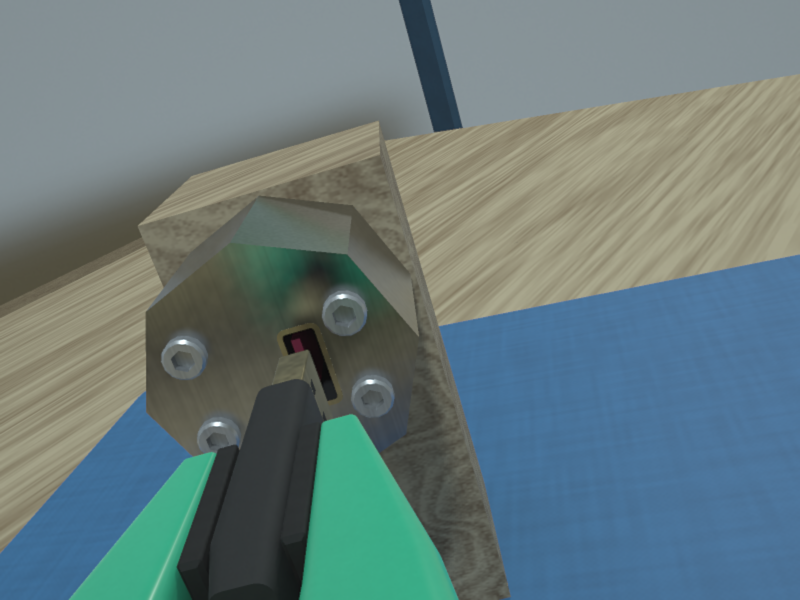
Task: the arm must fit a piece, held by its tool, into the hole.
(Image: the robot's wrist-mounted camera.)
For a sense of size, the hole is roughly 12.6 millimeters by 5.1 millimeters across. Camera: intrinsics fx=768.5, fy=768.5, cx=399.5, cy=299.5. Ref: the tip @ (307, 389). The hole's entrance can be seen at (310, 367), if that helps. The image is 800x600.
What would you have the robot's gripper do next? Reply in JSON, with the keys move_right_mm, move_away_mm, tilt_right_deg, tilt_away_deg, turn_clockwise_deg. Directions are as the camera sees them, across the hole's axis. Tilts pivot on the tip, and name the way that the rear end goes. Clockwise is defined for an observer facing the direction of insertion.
{"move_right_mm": -0.1, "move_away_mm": 0.0, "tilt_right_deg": 0, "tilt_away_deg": 0, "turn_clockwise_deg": 0}
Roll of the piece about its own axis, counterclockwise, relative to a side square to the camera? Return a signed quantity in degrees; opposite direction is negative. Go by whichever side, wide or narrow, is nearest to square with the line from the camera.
28
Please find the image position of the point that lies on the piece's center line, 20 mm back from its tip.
(293, 465)
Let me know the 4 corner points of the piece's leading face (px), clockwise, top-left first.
(278, 357), (308, 348), (334, 419), (305, 427)
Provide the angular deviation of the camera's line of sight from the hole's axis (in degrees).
26
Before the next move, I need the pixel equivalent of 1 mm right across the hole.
6.5
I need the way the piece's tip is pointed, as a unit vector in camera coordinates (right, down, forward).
[-0.03, -0.35, 0.93]
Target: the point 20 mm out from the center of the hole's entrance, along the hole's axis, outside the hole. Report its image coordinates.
(298, 434)
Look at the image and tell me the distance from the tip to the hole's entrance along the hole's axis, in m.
0.007
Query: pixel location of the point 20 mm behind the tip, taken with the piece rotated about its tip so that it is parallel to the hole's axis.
(293, 465)
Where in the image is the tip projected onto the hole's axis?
(306, 388)
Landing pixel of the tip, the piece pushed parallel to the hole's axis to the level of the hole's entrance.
(310, 367)
